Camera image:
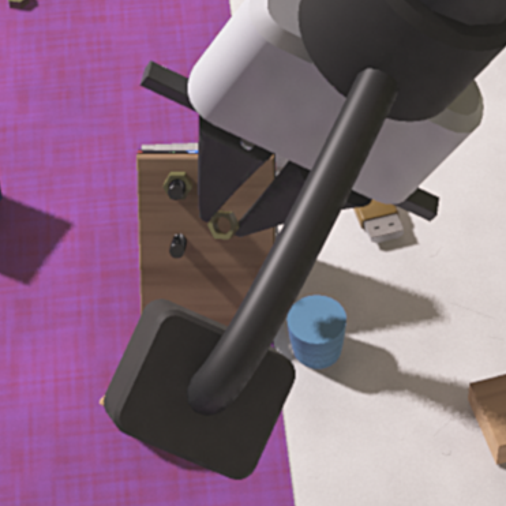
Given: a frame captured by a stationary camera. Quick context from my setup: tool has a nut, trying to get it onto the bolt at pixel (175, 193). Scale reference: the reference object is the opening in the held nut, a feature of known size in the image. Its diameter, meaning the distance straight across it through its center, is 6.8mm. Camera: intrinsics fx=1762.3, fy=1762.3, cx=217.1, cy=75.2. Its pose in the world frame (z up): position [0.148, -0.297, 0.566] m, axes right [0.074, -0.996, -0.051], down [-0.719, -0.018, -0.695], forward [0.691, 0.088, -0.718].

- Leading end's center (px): (226,224)
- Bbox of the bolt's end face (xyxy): [167, 185, 183, 200]
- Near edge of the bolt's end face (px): (177,185)
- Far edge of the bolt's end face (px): (173,200)
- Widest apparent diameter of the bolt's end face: 15 px
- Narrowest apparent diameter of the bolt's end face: 15 px
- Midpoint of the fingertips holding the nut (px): (220,224)
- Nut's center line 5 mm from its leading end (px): (221,225)
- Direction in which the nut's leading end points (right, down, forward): [0.35, -0.06, 0.93]
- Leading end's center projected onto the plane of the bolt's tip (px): (227,217)
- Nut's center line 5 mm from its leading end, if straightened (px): (225,228)
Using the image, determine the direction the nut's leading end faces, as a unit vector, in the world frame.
[0.72, -0.27, -0.64]
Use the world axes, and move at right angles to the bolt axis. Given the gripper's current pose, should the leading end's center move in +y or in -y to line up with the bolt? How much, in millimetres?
+y, 20 mm
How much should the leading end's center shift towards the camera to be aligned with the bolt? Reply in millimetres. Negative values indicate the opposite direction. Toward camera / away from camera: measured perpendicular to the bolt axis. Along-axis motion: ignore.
+4
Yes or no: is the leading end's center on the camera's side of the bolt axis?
No
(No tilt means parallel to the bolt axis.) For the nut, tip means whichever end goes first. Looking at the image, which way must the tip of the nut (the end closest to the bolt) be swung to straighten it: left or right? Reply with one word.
left
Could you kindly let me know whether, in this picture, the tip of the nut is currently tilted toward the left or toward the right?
The tip is tilted toward the right.
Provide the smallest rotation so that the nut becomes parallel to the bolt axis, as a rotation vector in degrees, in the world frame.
[9, -9, 14]
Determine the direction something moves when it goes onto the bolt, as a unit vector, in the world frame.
[0.84, 0.02, -0.54]
